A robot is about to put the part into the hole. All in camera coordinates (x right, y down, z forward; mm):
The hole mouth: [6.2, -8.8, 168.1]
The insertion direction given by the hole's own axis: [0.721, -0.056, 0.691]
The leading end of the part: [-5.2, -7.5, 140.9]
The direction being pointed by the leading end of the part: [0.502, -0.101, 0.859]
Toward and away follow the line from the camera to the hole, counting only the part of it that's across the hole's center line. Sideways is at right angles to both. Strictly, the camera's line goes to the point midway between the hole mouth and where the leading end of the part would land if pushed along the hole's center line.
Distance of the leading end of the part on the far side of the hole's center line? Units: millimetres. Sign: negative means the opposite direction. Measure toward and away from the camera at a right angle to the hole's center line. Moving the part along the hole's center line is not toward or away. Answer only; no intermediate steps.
-12
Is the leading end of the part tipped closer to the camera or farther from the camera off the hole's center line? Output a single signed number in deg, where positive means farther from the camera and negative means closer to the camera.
16
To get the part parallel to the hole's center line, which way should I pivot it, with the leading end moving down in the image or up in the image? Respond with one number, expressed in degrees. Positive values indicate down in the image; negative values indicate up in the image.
2
